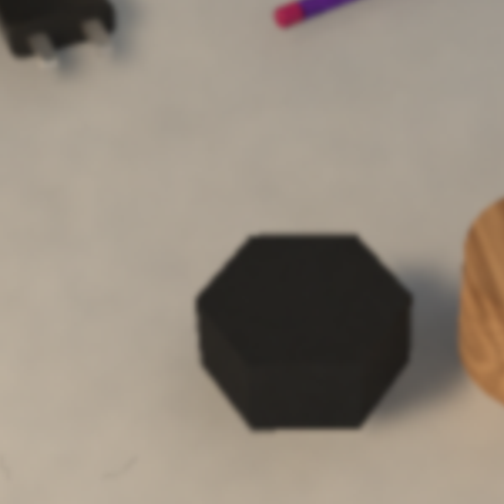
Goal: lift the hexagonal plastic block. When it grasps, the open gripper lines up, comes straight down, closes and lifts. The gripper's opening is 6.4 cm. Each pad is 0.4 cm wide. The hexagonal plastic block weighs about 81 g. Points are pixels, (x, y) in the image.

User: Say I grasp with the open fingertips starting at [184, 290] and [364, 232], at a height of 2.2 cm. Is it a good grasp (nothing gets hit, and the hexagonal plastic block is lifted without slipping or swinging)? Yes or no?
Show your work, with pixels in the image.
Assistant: Way in: clear.
The fingers overlap it by 0.7 cm from their tips.
They meet a corner or a slope.
That's too steep for friction to hold.
Answer: No
